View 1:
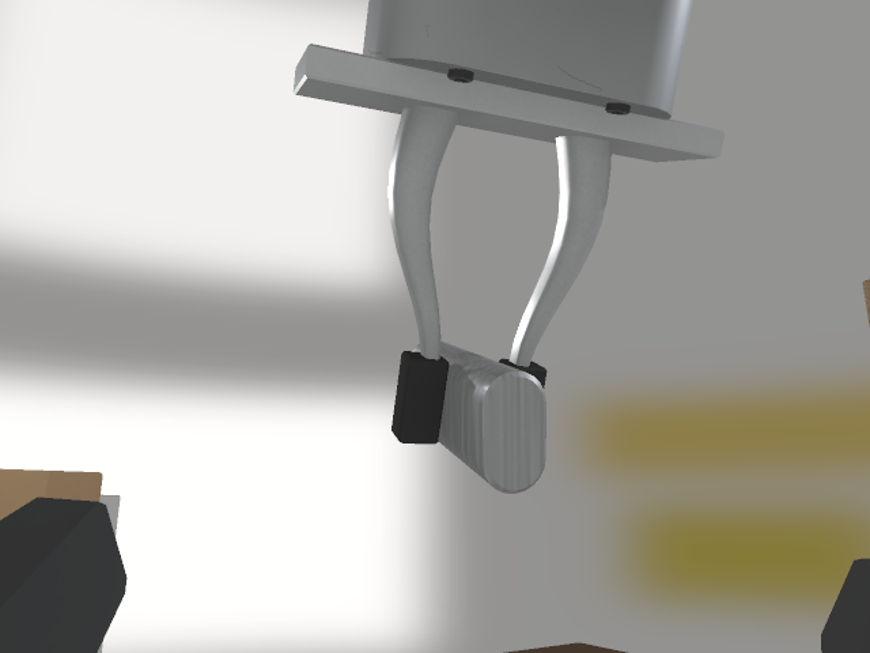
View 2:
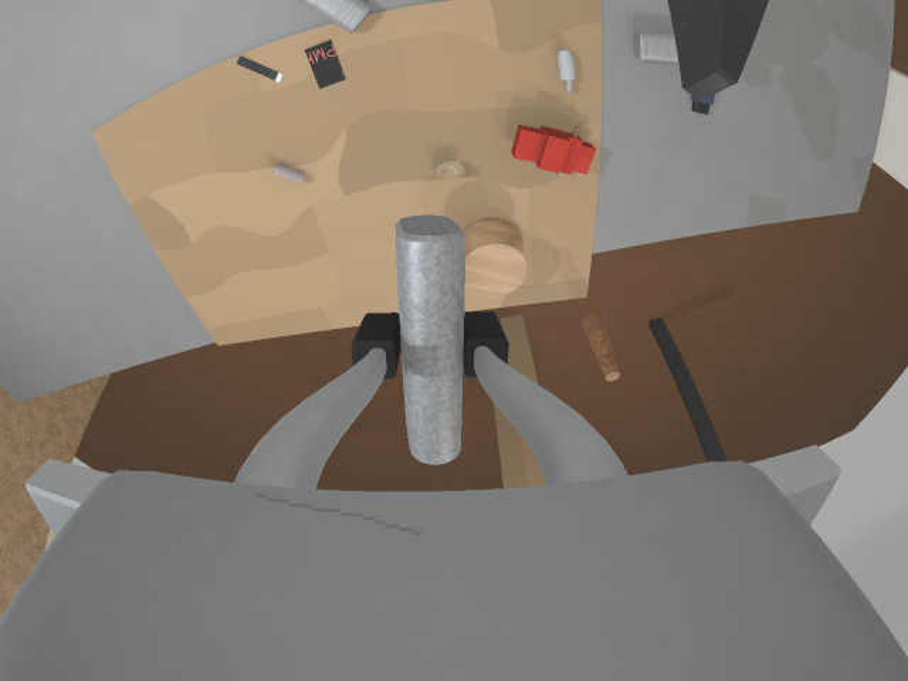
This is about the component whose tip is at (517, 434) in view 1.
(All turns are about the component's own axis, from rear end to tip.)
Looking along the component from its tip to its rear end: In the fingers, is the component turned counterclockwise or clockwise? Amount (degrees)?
7.5° counterclockwise
